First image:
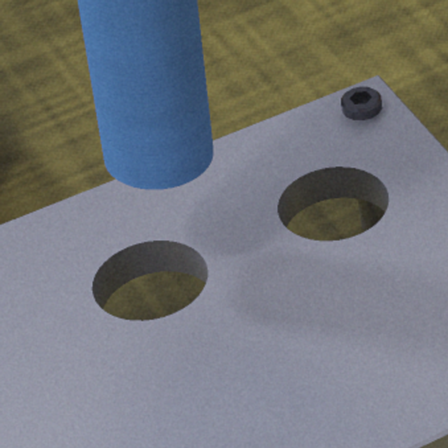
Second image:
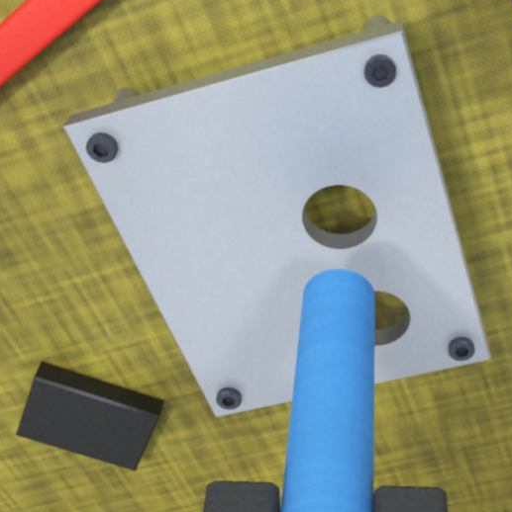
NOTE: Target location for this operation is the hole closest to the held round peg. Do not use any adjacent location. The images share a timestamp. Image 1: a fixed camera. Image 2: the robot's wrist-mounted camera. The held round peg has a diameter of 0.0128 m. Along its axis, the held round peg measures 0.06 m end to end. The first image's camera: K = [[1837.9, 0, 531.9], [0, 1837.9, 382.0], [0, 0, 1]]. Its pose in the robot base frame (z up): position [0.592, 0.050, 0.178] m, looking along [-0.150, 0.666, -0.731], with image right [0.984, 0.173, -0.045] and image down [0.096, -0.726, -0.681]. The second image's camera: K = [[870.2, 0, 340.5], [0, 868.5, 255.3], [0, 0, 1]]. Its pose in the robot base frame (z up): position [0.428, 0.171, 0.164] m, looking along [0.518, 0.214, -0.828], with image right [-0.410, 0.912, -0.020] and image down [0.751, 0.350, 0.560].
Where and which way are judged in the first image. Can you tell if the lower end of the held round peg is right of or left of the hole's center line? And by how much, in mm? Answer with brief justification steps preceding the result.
Tip at (159,154), hole at (150,279)
Gap along the axis ≈ 18.9 mm
Pushed straight in, it lands at (188,270)
Its miss has a component of 39.2 px right
Scale that way ≈ 8.11 px/mm
Offset = 39.2 / 8.11 = 4.8 mm
=> right, 4.8 mm

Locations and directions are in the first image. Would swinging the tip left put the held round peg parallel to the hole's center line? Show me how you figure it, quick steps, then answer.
Tip at (159,154)
20 mm back along its center line: (139,13)
If it were straight, that would be at (123,14)
The difference has a component of 15.5 px right
At about 9.21 px/mm, that's 15.5 / 9.21 = 1.7 mm
Its tail end leans asin(1.7 / 20) = 5° that way, so its tip points left
=> no
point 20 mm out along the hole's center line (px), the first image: (116,156)
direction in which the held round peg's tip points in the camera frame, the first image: [-0.04, 0.69, 0.73]
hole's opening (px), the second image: (339,217)
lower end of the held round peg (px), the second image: (339,296)
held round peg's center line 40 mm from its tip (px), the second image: (328,483)
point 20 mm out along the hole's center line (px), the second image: (337,278)
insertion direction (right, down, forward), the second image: [0.02, -0.56, 0.83]
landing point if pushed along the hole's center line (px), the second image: (341,238)

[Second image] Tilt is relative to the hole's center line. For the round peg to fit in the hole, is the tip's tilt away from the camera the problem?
No

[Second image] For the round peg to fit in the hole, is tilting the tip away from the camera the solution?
Yes
